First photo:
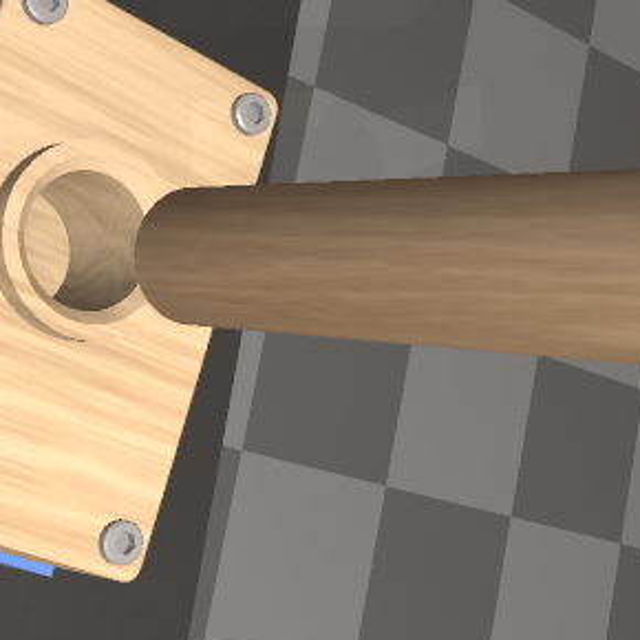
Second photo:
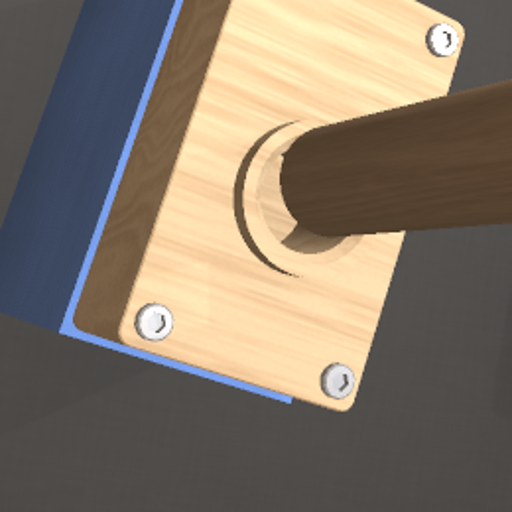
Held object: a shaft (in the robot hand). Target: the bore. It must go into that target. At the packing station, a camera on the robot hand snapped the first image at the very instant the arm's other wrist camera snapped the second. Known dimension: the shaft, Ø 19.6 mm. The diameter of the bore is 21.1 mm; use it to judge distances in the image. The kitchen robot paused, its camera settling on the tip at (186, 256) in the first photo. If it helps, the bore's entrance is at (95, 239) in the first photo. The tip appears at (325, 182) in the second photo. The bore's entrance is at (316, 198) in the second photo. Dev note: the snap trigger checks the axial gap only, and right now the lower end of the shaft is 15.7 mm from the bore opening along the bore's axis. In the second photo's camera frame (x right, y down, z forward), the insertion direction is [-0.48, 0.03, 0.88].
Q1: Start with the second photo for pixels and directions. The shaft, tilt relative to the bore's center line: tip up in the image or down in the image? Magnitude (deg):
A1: 3.6° down
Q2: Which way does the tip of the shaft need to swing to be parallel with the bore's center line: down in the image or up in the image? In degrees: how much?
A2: 3.6° up
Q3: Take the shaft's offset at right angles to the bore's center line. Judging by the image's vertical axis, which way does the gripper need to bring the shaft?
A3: Down
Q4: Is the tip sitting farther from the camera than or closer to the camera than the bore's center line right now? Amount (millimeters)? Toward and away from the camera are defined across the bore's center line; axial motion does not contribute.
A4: 5.9 mm closer
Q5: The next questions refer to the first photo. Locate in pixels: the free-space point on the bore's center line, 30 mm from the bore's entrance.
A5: (207, 226)
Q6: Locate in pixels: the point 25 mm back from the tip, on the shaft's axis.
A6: (290, 258)
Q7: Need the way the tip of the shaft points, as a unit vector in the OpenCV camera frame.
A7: [-0.63, -0.04, 0.78]
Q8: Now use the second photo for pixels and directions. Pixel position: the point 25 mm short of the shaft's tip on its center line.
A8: (395, 170)
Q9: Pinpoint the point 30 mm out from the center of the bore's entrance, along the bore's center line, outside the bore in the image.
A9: (394, 199)
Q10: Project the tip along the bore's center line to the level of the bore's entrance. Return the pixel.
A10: (288, 182)
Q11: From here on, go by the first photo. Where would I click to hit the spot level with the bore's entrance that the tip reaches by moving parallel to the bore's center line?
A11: (130, 261)
